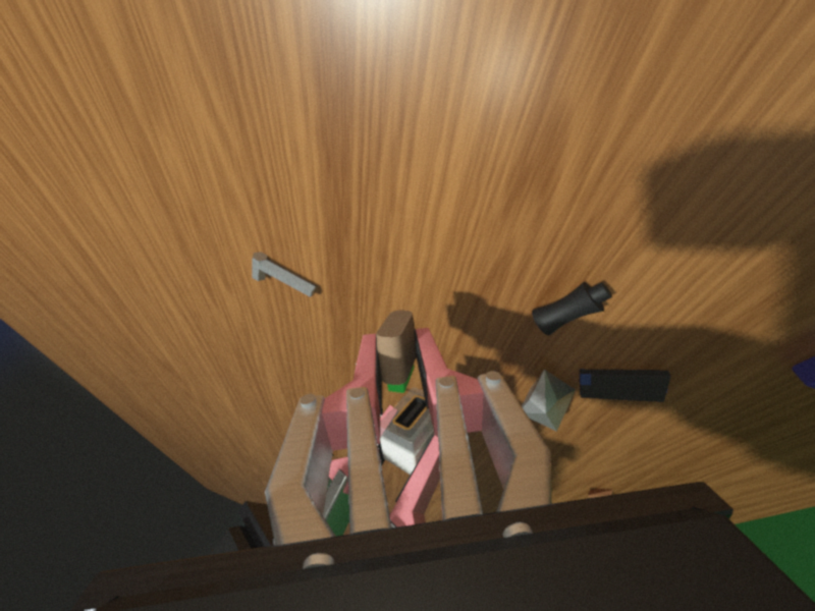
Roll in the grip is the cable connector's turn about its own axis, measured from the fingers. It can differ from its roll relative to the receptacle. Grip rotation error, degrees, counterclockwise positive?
-20.5°
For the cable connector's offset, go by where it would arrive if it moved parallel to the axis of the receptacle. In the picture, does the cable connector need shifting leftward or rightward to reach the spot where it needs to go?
It needs shifting rightward.
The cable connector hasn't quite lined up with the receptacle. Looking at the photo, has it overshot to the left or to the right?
It has overshot to the left.
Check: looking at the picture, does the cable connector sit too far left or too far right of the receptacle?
Too far left
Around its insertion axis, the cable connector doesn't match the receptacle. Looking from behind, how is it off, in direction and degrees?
Counter-clockwise by 19.6°
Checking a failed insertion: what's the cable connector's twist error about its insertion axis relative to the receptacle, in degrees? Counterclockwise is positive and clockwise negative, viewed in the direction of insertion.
19.6°
